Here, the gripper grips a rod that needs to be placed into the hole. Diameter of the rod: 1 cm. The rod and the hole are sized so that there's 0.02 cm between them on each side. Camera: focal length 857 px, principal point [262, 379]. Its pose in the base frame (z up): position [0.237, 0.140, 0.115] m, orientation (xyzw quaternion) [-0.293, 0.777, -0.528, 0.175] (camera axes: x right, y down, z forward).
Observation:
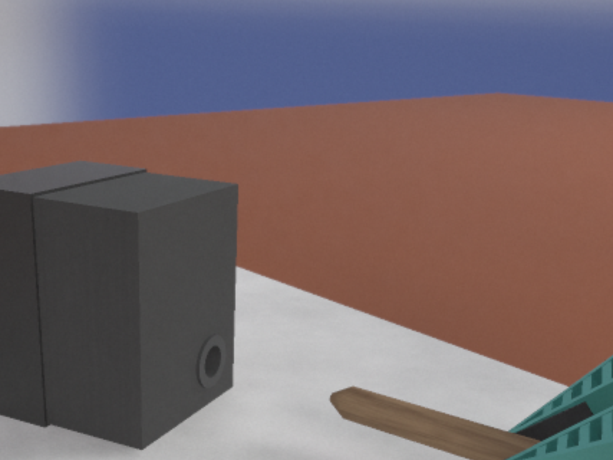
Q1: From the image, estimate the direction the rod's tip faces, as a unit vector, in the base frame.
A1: [1.00, 0.01, -0.03]

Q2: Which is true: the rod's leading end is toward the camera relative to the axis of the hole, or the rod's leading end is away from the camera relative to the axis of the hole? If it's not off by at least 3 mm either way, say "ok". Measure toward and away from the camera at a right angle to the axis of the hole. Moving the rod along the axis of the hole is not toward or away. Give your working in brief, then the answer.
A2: Tip at [332, 397], hole at [213, 361]
Gap along the axis ≈ 42.1 mm
Pushed straight in, it lands at [209, 369]
Its miss has a component of 1.6 px toward the camera
Scale that way ≈ 1.44 px/mm
Offset = 1.6 / 1.44 = 1.1 mm
Answer: ok

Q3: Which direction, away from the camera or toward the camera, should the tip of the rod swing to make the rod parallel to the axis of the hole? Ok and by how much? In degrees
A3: 13° toward

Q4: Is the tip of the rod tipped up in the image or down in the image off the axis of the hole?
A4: Up

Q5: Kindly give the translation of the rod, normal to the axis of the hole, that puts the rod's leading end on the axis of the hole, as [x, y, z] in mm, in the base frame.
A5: [0.5, -2.1, 2.0]

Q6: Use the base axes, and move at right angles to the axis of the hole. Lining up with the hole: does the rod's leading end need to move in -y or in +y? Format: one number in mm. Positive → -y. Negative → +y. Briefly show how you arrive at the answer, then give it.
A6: Move down in the image ≈ -2.7 mm, along [-0.10, 0.40, -0.91]
Move away from the camera ≈ 1.1 mm, along [0.21, -0.89, -0.41]
y: -2.7 × 0.4 + 1.1 × -0.89 = -2.1 mm
Answer: 2.1

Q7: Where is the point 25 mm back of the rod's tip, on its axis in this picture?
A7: [406, 420]

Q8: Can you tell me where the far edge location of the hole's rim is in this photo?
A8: [220, 363]

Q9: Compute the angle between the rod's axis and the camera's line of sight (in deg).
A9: 59

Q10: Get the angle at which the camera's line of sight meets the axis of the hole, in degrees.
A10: 63

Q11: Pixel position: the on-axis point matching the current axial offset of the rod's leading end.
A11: [335, 389]

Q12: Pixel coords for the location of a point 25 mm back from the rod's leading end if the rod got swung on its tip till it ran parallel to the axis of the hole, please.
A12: [414, 416]
